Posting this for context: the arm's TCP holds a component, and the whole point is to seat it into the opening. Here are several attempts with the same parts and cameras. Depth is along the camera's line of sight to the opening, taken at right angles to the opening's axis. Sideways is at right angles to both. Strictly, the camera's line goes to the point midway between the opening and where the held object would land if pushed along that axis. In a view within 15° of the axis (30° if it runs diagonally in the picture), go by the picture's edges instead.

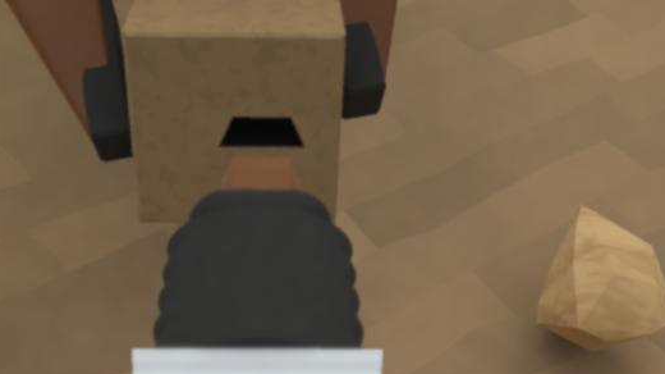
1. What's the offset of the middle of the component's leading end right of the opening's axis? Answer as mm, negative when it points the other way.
0
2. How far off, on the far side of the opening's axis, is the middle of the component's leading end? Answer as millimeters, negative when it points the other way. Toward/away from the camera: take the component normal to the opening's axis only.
0

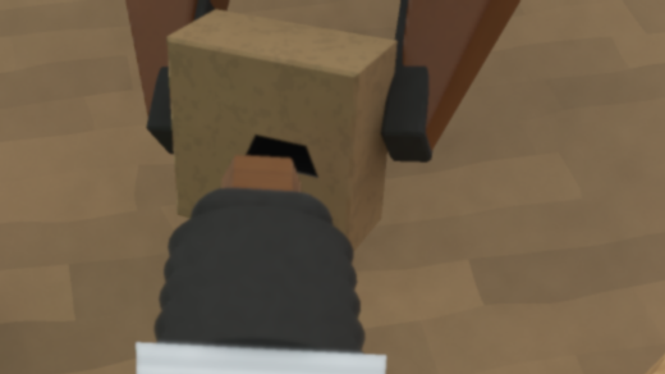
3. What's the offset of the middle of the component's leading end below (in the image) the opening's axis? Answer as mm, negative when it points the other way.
0
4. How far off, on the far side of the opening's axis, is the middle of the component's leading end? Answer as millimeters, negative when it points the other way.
-5

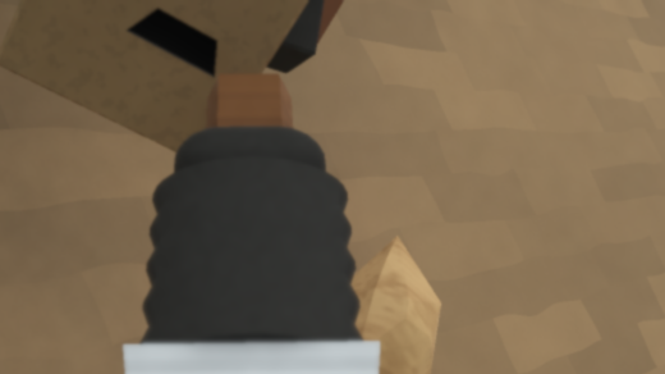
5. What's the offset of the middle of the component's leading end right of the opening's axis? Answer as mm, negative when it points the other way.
+10
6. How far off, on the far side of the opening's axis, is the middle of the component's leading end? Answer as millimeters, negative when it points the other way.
+3

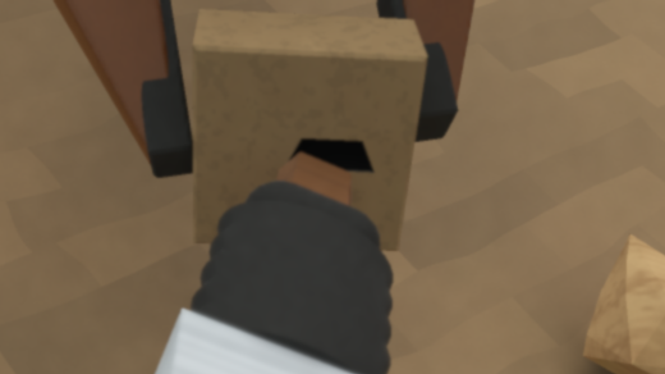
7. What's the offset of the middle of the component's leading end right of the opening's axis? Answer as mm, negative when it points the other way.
-2
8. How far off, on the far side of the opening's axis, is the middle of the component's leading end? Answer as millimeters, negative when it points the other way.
0

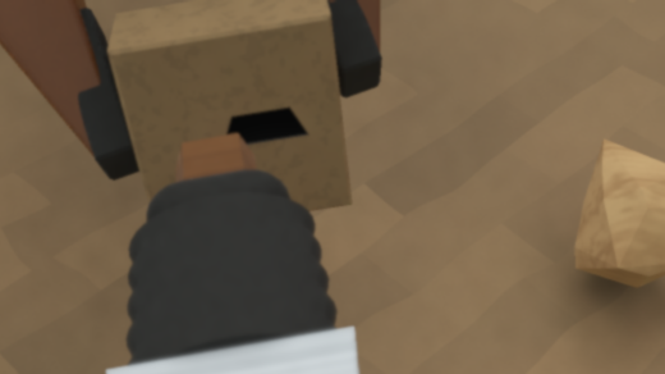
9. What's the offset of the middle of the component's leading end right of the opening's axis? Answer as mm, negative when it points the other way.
-8
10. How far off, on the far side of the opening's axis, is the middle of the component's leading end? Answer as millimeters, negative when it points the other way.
-2

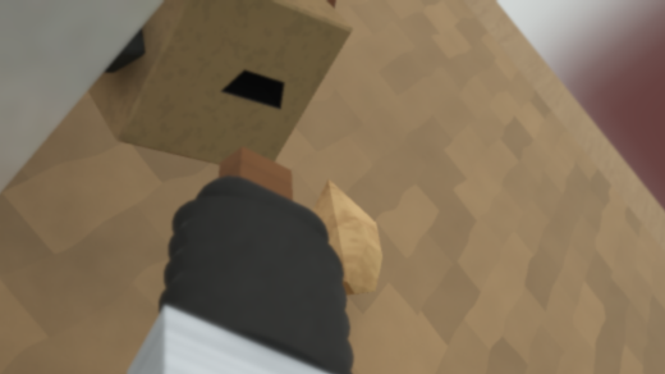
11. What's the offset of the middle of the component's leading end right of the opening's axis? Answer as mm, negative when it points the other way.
-7
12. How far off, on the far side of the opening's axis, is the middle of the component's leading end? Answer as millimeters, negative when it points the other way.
-13

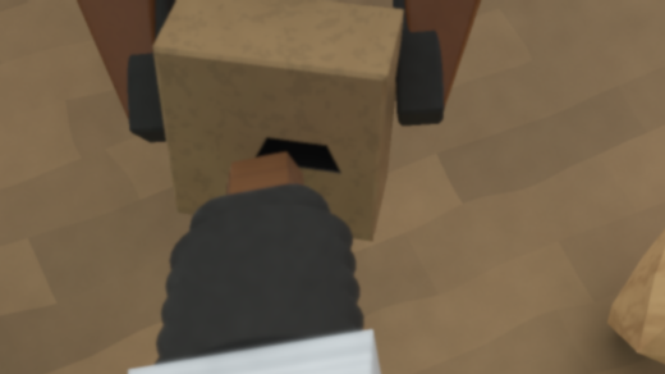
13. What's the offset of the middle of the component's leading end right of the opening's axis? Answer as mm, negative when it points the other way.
-4

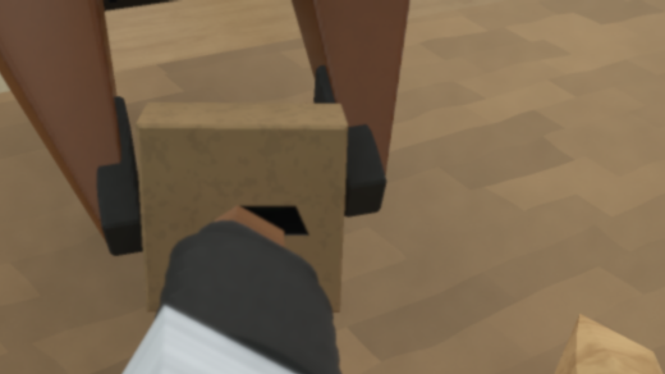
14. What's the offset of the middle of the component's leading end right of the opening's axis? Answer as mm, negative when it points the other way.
-2
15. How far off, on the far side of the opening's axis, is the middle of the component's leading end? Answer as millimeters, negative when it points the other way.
-2
